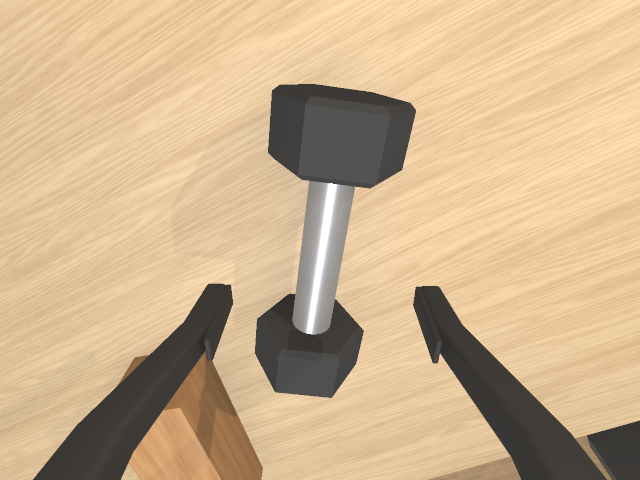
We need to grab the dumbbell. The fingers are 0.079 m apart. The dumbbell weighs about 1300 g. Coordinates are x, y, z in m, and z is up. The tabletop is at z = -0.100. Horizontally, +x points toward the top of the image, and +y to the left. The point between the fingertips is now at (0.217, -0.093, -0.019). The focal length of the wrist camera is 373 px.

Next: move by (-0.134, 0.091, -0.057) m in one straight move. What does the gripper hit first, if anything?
The dumbbell

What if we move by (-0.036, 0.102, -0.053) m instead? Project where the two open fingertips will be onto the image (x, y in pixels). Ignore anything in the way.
(90, 290) and (220, 291)

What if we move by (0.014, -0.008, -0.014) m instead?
(253, 249) and (429, 251)

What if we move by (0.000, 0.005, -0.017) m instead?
(229, 271) and (395, 273)

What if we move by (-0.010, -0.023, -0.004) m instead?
(287, 306) and (460, 308)

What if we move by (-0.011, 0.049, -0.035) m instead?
(156, 271) and (304, 273)

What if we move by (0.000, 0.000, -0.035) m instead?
(247, 254) and (400, 255)

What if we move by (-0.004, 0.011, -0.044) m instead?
(230, 251) and (375, 252)
